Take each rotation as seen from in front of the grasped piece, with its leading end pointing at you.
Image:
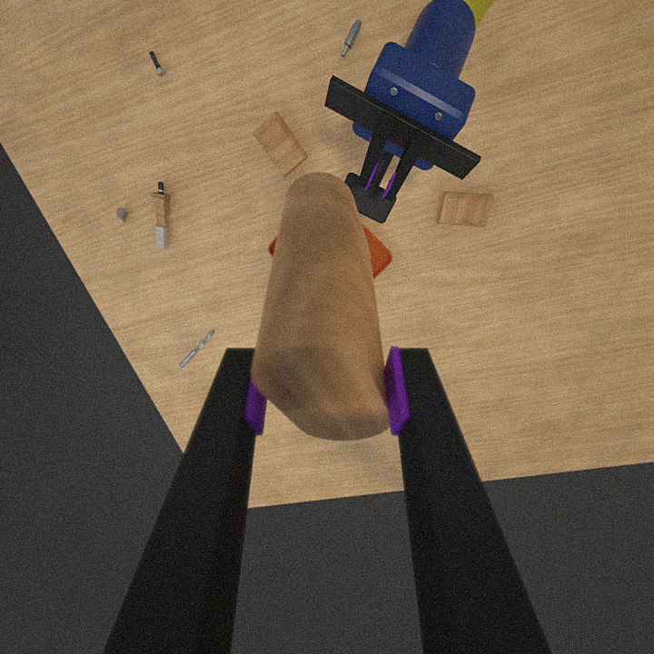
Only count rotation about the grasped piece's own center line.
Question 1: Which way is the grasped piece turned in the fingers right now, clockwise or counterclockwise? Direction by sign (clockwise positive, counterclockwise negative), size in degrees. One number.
19.9
